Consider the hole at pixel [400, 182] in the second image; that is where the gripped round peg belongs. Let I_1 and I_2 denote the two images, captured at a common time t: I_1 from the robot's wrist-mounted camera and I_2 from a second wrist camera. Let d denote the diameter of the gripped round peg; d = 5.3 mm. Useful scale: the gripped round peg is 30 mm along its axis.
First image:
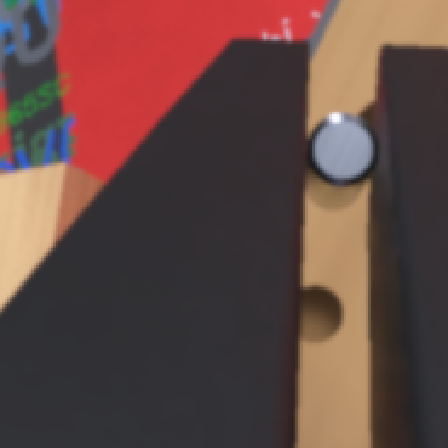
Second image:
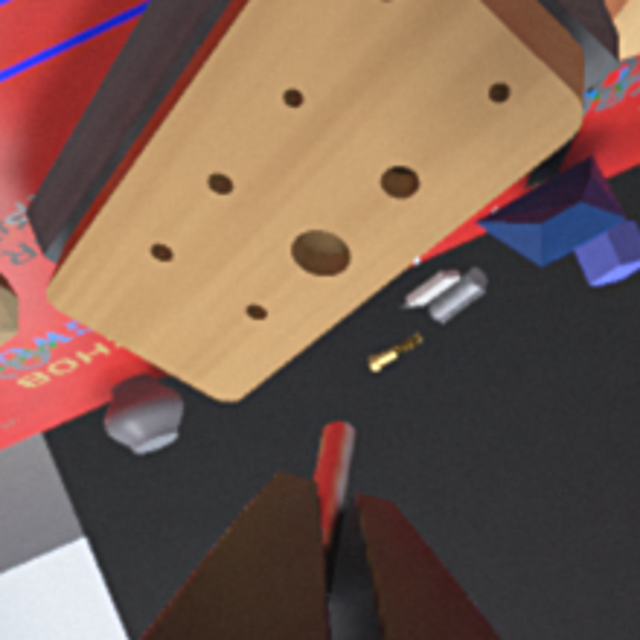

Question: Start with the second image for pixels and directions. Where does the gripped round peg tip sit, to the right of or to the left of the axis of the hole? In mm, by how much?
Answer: Left, 3 mm
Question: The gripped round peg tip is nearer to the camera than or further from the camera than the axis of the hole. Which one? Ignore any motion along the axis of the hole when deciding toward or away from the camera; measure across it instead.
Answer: Further
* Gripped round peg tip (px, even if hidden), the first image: (333, 181)
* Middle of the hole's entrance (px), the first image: (315, 314)
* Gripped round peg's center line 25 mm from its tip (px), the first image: (341, 155)
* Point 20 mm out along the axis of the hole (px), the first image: (317, 314)
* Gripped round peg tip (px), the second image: (341, 430)
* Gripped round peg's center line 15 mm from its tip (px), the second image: (326, 512)
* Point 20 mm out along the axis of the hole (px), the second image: (385, 271)
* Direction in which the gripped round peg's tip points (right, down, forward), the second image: [0.16, -0.88, 0.45]
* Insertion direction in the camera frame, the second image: [0.16, -0.88, 0.45]
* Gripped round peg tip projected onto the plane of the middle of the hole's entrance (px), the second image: (376, 234)
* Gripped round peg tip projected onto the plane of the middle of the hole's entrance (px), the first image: (324, 210)
